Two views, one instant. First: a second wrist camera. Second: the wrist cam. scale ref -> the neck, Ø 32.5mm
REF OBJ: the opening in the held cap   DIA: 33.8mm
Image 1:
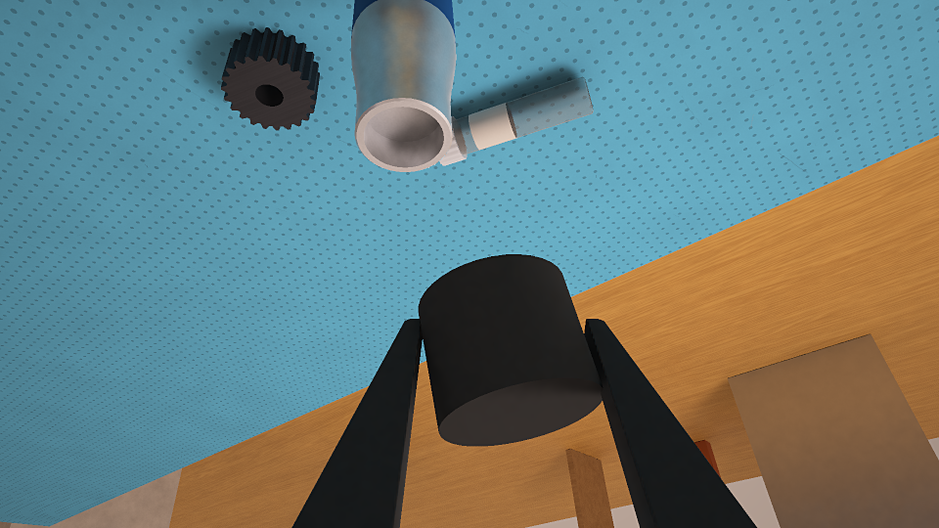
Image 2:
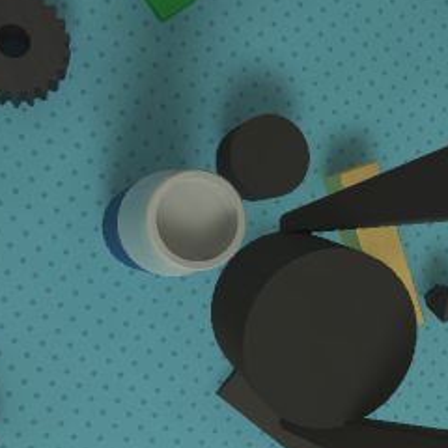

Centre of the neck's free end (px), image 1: (404, 138)
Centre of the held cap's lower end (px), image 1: (491, 298)
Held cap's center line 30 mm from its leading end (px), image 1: (521, 411)
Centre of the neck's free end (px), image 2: (197, 220)
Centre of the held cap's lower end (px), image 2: (287, 308)
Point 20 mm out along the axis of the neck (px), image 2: (211, 218)
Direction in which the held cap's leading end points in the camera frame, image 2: [-0.30, -0.20, 0.93]
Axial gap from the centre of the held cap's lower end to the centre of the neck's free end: 69.2 mm
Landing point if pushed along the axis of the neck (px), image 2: (221, 291)
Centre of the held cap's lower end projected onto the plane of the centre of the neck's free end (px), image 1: (472, 116)
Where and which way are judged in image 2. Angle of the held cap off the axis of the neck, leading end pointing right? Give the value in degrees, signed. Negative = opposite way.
0
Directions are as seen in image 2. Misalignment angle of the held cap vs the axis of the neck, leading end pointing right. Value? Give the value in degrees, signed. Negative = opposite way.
0
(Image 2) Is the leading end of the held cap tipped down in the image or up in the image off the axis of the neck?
Up
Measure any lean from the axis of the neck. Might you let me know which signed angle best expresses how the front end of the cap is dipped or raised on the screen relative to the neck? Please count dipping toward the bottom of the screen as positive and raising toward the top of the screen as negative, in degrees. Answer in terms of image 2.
-7°
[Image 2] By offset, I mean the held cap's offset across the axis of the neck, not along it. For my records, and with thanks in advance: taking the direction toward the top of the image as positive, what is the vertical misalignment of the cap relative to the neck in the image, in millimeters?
-23.0 mm
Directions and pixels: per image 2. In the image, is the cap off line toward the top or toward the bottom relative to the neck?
Toward the bottom
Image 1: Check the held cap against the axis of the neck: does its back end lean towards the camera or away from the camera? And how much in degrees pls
0°
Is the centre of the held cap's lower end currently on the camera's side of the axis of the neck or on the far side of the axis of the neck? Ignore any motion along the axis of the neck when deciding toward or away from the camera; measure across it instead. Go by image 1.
Camera's side
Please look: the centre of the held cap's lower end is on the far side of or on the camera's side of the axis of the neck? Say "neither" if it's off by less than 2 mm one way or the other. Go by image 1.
Camera's side
